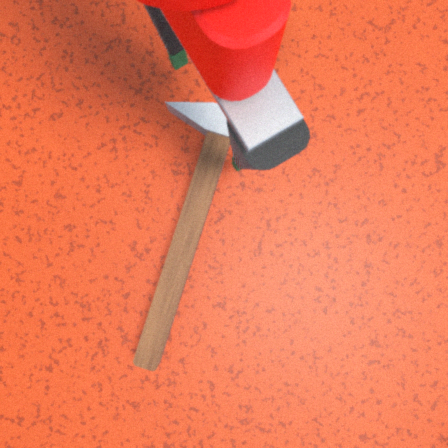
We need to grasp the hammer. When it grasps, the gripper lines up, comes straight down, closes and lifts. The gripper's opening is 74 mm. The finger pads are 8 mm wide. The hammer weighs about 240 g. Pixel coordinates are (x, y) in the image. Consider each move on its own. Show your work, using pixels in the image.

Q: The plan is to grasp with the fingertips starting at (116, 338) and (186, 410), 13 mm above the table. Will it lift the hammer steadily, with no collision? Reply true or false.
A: Way in: clear.
The fingers overlap it by 3 mm from their tips.
They meet a corner or a slope.
That's too steep for friction to hold.
Answer: false

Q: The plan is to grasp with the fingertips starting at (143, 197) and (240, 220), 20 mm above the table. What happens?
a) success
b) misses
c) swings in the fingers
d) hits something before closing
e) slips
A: Way in: clear.
Between the pads: nothing. They close 5 mm short of it.
Answer: b

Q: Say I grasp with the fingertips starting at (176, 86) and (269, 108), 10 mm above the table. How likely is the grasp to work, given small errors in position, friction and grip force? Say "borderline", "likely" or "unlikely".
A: Way in: clear.
Between the pads: nothing. They close 6 mm to the side of it.
Answer: unlikely
